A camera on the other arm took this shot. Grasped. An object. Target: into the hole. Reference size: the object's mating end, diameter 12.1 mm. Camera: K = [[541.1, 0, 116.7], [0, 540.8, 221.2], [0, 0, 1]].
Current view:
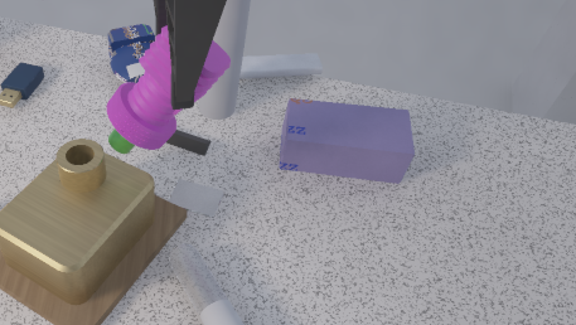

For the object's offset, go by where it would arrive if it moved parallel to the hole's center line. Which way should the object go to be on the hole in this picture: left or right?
left
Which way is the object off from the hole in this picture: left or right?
right
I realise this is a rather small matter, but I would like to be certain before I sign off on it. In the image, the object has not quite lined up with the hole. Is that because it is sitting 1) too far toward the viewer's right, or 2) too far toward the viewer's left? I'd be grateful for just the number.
1
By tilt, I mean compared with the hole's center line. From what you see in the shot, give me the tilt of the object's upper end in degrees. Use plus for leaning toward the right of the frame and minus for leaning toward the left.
34°
